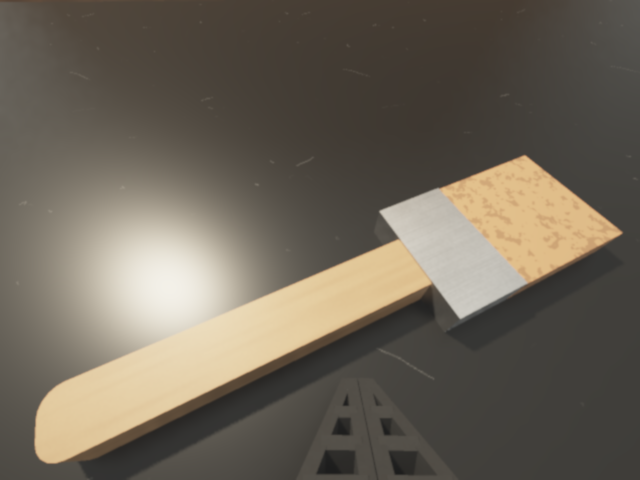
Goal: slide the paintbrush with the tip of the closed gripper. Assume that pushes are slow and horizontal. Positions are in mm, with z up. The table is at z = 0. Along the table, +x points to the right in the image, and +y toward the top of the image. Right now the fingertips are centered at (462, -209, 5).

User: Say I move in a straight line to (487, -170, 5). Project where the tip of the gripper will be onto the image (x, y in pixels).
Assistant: (420, 264)

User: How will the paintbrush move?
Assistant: It slides along with almost no turn.

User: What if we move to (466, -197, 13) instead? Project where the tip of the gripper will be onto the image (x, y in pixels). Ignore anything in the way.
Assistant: (368, 335)

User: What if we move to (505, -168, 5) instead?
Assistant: (471, 260)
